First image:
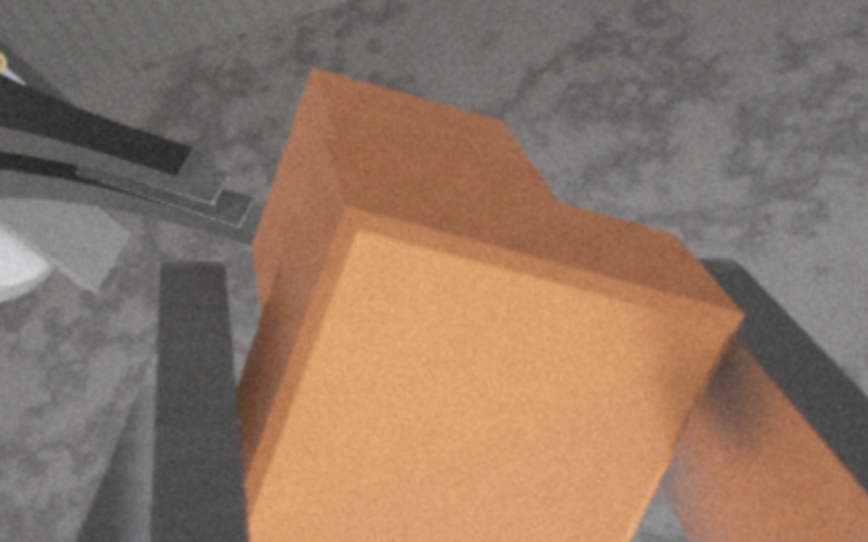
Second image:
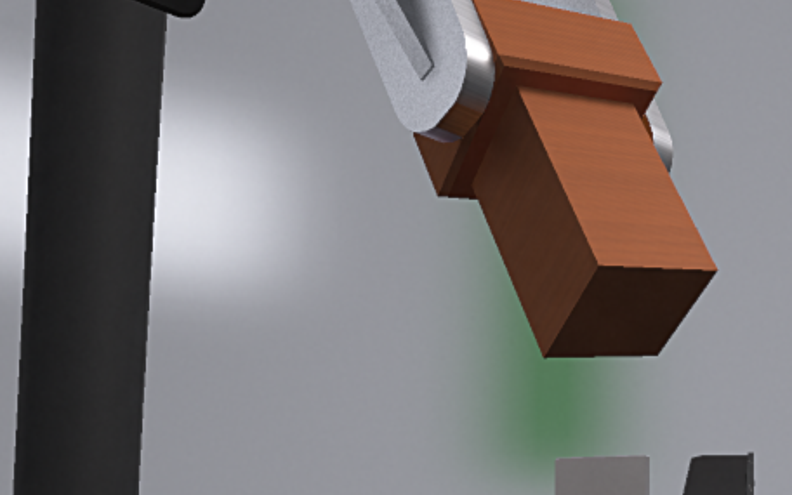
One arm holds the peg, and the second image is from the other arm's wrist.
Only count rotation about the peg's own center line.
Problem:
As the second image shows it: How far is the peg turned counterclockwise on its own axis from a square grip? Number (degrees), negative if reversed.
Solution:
16
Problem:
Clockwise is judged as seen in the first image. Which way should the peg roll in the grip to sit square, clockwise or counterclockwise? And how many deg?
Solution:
16 degrees counterclockwise
